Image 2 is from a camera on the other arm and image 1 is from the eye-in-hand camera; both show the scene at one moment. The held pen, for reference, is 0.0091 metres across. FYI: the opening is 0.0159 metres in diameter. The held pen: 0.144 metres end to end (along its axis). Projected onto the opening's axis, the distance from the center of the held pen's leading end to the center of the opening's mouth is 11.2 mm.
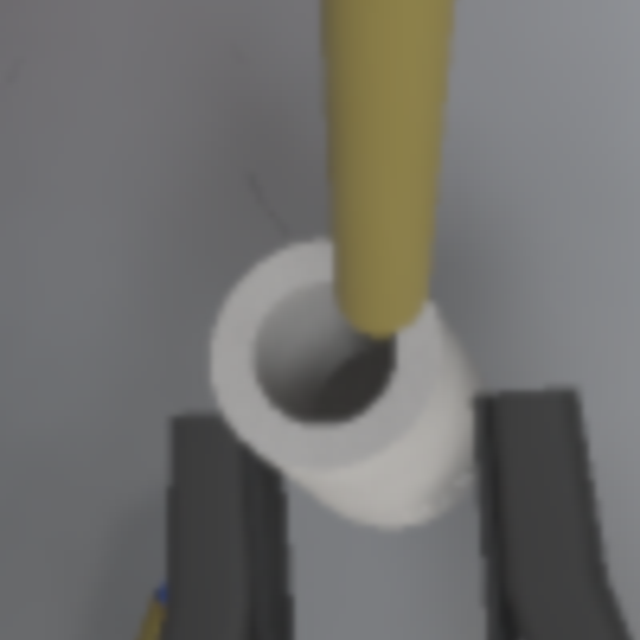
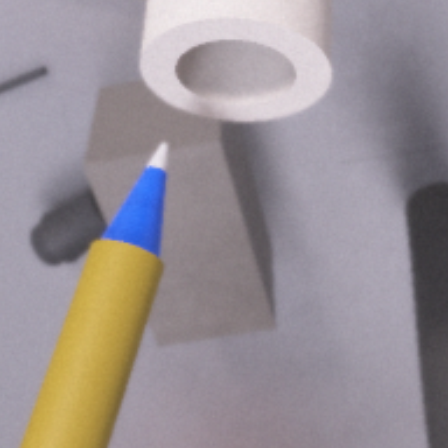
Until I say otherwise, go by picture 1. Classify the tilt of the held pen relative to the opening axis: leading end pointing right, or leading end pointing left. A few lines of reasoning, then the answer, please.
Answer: Leading end at (380, 327)
50 mm back along its center line: (383, 182)
If it were straight, that would be at (263, 187)
The difference has a component of 117.2 px right
At about 11.93 px/mm, that's 117.2 / 11.93 = 9.8 mm
Its tail end leans asin(9.8 / 50) = 11° that way, so its leading end points left
So: left
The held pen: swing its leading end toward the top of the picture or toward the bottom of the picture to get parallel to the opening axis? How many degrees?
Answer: 0°
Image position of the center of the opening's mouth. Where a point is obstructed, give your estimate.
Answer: (324, 353)
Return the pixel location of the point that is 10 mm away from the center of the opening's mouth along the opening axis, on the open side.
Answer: (303, 332)
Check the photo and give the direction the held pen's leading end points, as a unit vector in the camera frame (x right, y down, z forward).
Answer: [0.02, 0.22, 0.98]
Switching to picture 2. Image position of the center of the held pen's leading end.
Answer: (165, 145)
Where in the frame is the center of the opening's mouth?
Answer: (235, 74)
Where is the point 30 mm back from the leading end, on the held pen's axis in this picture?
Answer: (88, 375)
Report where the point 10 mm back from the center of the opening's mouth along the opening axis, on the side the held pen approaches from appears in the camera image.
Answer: (230, 141)
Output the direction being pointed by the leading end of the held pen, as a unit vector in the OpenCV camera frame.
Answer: [0.26, -0.86, 0.43]
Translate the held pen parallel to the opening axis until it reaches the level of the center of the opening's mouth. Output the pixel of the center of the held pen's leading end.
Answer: (173, 69)
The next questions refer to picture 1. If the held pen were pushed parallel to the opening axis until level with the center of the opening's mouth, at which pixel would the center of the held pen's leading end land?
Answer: (400, 352)
